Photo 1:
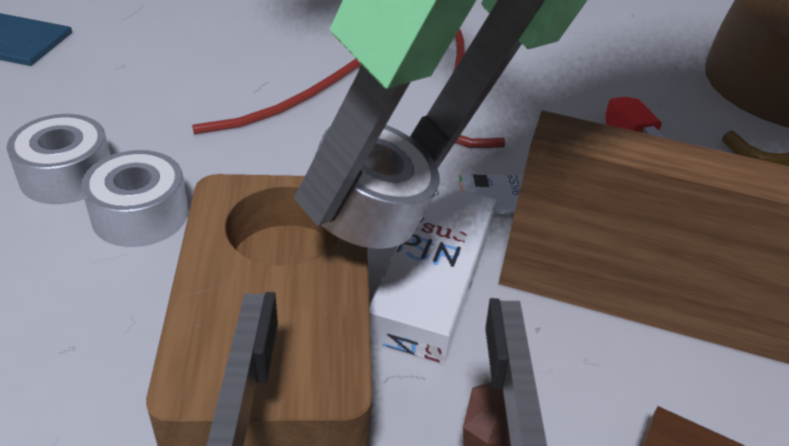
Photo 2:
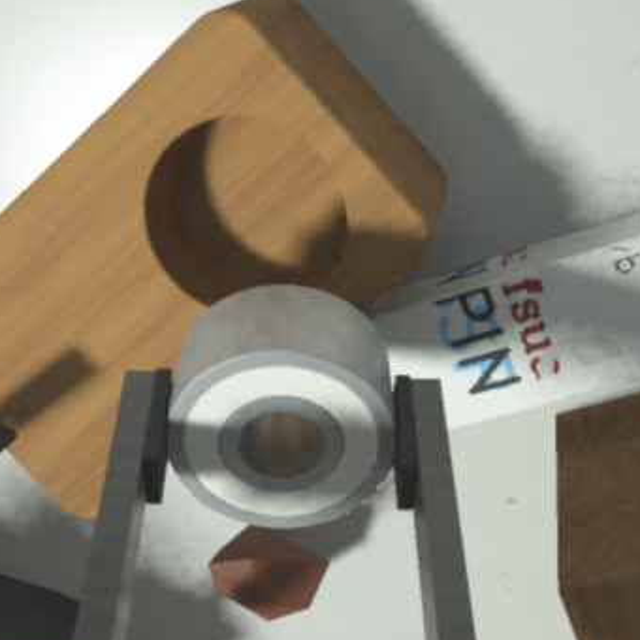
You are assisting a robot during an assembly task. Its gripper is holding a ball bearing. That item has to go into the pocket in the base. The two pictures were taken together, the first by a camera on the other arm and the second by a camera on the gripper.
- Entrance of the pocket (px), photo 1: [284, 223]
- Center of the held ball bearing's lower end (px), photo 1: [360, 203]
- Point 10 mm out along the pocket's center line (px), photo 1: [283, 198]
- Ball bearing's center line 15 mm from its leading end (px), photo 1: [378, 165]
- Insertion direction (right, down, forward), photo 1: [-0.07, 0.74, 0.67]
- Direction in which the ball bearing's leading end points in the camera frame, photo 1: [-0.36, 0.69, 0.62]
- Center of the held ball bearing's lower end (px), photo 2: [283, 374]
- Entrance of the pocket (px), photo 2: [243, 219]
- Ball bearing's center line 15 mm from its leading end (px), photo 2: [281, 434]
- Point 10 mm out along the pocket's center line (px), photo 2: [228, 236]
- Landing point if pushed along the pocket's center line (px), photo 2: [301, 340]
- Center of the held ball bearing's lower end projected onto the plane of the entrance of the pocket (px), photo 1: [359, 240]
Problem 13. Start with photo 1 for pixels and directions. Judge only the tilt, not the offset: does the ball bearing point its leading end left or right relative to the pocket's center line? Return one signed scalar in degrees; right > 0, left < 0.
-17
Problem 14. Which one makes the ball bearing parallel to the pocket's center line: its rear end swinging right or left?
Left
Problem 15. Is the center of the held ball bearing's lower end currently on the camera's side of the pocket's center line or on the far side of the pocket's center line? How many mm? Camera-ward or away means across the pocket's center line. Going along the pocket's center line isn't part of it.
Camera's side, 7.7 mm
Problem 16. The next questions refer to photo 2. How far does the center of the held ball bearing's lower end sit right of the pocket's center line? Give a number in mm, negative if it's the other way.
10.1
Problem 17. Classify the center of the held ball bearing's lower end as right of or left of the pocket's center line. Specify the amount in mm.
Right, 10.1 mm
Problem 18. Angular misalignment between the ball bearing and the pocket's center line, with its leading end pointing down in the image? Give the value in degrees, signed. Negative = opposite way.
-13
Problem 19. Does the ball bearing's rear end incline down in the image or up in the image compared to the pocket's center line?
Down
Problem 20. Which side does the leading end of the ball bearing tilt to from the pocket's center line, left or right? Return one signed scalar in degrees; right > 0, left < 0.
-11
